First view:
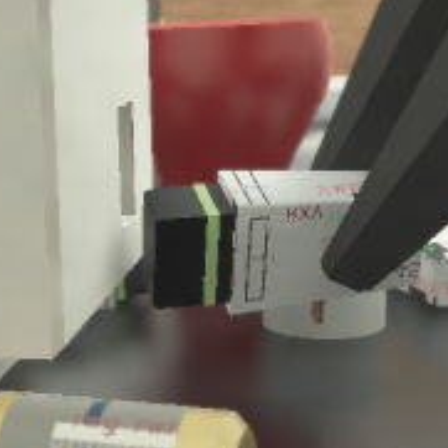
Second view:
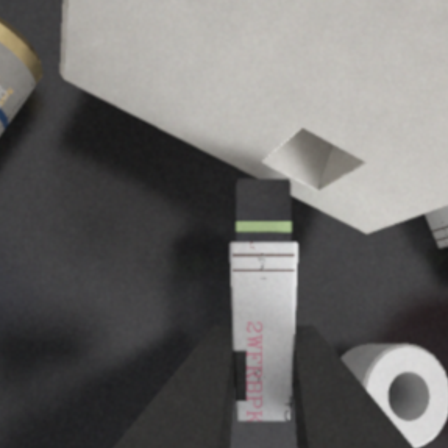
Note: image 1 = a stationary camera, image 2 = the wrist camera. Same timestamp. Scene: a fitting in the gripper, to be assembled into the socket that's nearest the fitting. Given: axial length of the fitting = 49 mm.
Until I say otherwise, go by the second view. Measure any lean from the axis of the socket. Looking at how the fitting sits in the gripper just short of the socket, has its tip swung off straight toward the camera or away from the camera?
Its tip has swung 4° toward the camera.
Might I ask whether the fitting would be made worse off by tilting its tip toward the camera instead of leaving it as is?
Yes
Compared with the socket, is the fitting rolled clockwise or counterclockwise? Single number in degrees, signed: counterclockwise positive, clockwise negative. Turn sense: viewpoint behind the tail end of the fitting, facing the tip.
+20
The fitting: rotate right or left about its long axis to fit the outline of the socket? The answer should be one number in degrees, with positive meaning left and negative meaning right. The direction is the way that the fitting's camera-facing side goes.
-20
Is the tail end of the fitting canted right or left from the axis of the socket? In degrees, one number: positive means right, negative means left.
+21
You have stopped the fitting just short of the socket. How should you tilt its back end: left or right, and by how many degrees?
Left, 21°
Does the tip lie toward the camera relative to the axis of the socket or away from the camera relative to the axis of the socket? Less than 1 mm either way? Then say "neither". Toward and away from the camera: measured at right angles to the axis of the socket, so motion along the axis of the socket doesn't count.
away
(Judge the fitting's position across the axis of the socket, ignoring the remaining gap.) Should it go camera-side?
Yes.
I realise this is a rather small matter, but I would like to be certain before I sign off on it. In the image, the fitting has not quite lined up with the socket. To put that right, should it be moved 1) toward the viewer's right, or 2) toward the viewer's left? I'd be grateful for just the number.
1
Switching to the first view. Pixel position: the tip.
(148, 249)
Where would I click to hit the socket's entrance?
(127, 164)
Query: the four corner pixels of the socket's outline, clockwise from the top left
(117, 109), (132, 102), (135, 214), (121, 228)
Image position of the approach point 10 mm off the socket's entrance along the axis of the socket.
(182, 163)
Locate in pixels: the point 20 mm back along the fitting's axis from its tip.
(257, 240)
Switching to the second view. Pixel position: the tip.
(263, 190)
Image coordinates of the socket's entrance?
(310, 162)
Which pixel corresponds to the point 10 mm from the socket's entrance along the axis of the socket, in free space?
(293, 206)
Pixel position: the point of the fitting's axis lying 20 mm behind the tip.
(263, 280)
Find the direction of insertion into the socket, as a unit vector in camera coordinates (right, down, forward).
[0.35, -0.91, 0.25]
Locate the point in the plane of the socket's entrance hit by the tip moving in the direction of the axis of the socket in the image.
(269, 175)
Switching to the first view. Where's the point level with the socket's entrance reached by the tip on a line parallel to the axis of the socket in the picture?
(126, 249)
